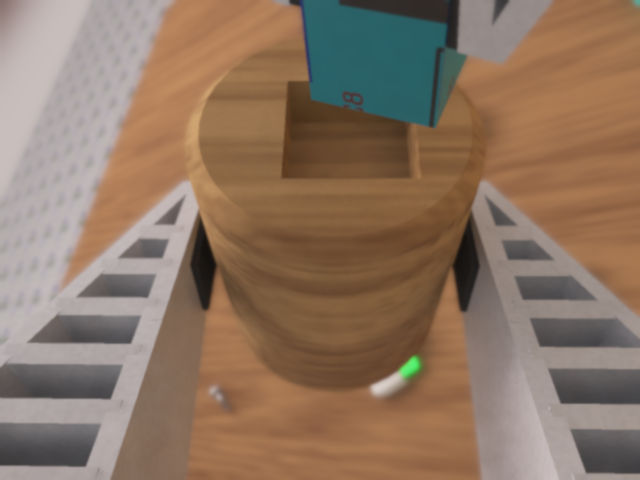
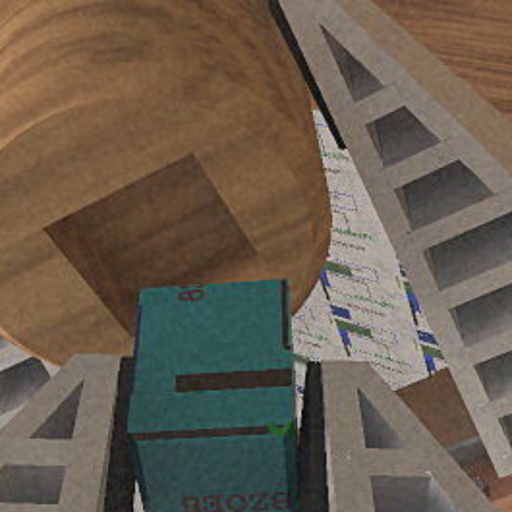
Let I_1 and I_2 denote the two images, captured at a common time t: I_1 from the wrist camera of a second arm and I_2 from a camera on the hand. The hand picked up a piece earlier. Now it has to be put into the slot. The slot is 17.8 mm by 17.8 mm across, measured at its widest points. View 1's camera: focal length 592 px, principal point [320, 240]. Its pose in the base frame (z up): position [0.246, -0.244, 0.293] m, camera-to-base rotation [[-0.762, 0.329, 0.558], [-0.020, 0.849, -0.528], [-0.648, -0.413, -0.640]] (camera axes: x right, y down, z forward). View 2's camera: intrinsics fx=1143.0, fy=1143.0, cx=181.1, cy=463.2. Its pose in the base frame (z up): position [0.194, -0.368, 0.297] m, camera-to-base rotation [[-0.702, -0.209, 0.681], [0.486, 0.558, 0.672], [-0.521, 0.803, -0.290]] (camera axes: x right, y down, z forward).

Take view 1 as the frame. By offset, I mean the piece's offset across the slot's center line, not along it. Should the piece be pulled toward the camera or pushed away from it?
pushed
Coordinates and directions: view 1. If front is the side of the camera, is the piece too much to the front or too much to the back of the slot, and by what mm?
Too much to the front, 3 mm.
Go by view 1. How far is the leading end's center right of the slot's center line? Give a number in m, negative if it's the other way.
0.005
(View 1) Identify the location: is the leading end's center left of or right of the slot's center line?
right
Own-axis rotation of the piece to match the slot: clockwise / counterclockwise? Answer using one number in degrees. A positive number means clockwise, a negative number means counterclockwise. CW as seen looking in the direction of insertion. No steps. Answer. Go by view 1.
-22.4
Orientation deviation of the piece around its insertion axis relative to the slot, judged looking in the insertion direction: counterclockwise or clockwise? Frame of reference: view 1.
clockwise
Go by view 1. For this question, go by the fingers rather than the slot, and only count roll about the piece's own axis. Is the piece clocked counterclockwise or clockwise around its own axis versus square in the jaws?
counterclockwise
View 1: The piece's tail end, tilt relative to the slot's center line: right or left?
left
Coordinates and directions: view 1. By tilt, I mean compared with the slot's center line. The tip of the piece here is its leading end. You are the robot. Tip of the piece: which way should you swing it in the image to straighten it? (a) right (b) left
b
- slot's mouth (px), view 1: [350, 126]
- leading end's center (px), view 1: [393, 79]
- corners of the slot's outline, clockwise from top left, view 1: [287, 81], [411, 80], [421, 178], [281, 178]
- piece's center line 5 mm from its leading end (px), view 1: [394, 41]
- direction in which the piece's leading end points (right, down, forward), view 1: [0.08, 0.58, 0.81]
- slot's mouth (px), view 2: [159, 252]
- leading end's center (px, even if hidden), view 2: [221, 333]
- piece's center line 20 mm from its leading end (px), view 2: [216, 483]
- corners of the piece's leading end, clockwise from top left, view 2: [151, 289], [279, 280], [286, 374], [168, 381]
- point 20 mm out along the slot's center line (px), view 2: [164, 383]
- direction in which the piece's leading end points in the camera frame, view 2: [0.04, -0.74, 0.67]
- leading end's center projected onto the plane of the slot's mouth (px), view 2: [214, 259]
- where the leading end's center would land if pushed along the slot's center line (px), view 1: [385, 148]
